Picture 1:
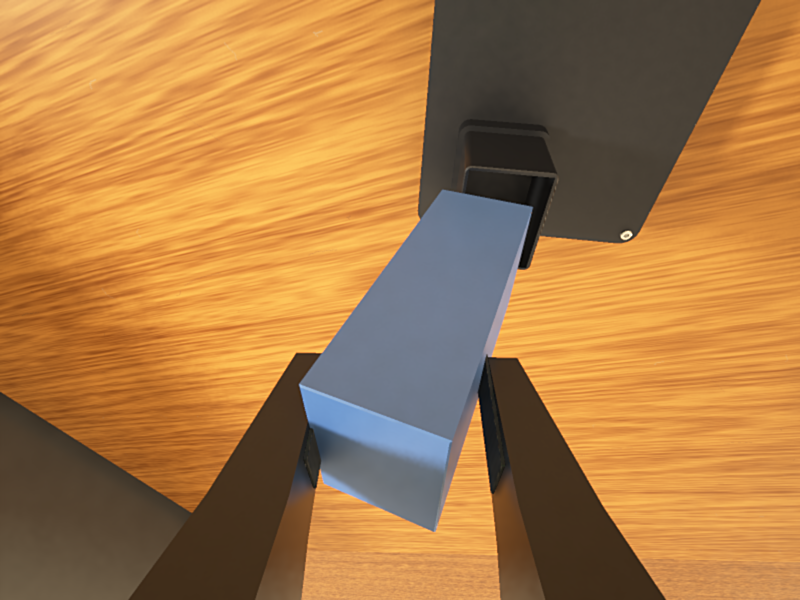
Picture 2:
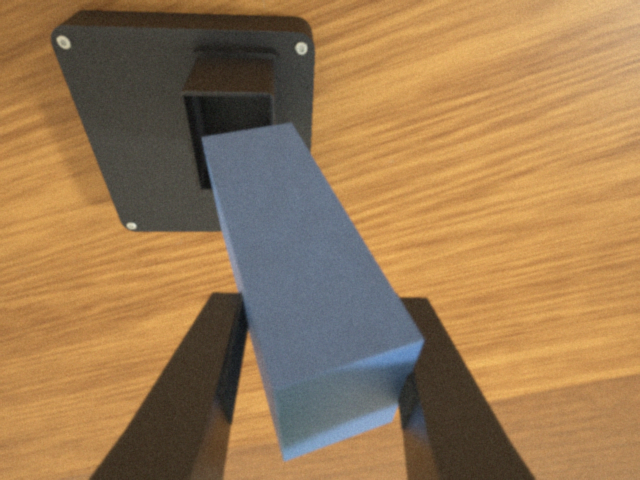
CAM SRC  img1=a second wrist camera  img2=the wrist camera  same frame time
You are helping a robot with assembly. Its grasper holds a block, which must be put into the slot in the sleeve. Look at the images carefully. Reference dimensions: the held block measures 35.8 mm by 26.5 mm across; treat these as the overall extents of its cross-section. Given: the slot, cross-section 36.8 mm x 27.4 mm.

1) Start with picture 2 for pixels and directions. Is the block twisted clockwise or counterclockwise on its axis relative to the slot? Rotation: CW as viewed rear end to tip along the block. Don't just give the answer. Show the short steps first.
Across its tip, its midline runs from x=212, y=187 to x=292, y=171
Matched to the slot, that would run from x=212, y=186 to x=292, y=173
So it's rolled about 2° counterclockwise
Answer: Counterclockwise
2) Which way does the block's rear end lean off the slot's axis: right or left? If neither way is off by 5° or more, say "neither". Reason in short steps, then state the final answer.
Tip at x=253, y=179
50 mm back along its center line: x=301, y=299
If it were straight, that would be at x=241, y=304
The difference has a component of 58.7 px right
At about 4.24 px/mm, that's 58.7 / 4.24 = 13.8 mm
Its rear end leans asin(13.8 / 50) = 16° that way, so its tip points left
Answer: Right
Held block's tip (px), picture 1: x=477, y=249
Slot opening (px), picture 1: x=499, y=223
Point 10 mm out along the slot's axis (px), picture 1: x=502, y=239
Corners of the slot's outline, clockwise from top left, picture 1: x=469, y=170, x=555, y=177, x=526, y=268, x=453, y=261
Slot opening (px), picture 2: x=232, y=147
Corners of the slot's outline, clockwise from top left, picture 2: x=183, y=95, x=269, y=97, x=272, y=189, x=200, y=189
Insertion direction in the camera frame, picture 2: [-0.05, -0.69, 0.72]
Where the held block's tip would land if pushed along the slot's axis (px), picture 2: x=256, y=149
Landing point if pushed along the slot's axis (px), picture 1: x=476, y=218
